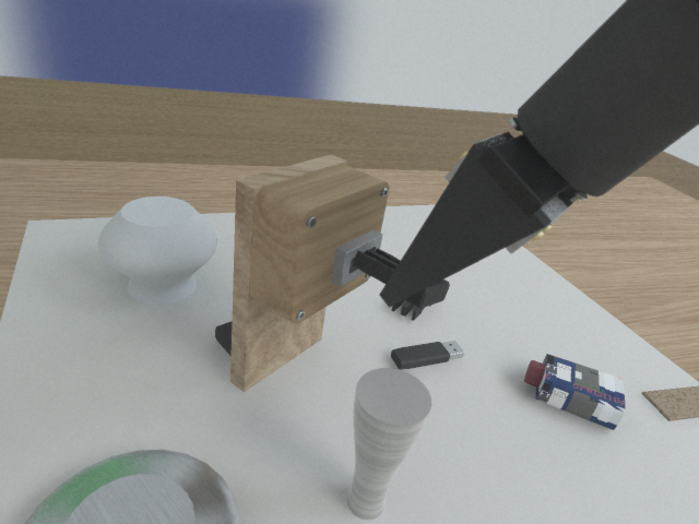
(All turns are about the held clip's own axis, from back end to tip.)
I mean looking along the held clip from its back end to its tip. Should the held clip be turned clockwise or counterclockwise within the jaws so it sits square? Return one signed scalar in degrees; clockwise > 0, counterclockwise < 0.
-13
